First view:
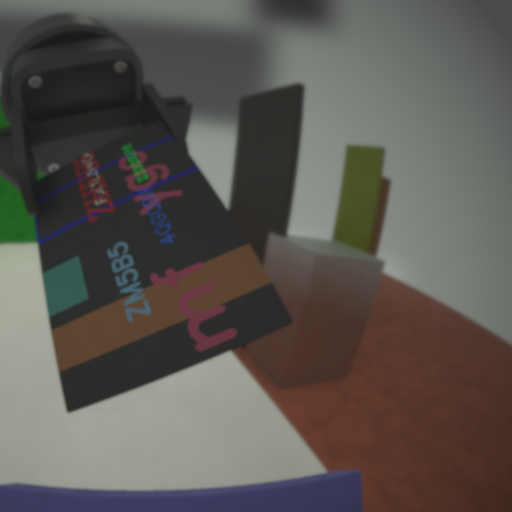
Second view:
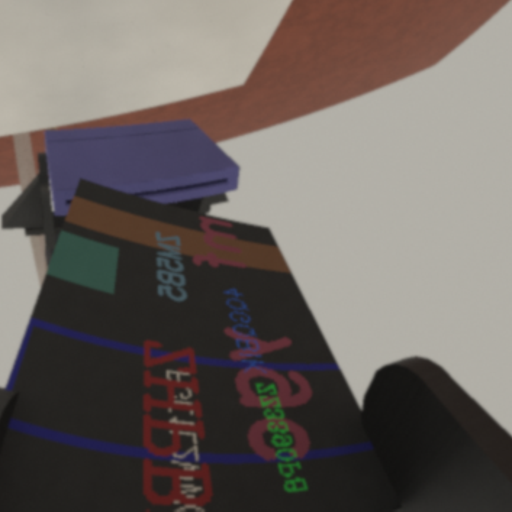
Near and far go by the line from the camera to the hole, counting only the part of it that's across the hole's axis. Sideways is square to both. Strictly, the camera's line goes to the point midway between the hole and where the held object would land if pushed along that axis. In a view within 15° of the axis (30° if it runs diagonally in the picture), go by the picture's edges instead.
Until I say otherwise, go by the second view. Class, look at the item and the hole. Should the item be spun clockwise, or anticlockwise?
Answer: anticlockwise
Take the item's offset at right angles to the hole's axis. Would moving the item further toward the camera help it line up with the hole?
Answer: No
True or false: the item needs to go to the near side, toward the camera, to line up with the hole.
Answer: False
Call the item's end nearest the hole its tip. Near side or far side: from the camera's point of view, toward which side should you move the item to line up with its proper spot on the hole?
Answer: Far side
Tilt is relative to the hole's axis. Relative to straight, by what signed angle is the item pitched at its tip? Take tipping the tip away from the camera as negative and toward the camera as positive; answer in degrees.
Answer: -11°
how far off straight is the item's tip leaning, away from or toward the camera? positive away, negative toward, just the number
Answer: +11°
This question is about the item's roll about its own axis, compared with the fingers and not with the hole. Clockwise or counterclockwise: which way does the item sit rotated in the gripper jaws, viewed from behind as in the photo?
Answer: Clockwise
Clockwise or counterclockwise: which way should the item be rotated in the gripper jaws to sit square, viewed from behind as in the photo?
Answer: Counterclockwise
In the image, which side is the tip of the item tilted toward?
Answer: Right
